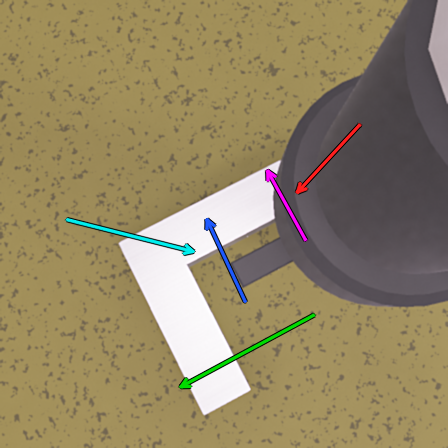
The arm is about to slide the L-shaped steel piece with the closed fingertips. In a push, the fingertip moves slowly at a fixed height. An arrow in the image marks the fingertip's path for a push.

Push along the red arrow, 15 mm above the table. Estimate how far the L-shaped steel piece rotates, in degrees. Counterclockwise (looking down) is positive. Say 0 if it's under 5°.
0

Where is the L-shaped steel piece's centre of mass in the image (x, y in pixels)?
(224, 255)
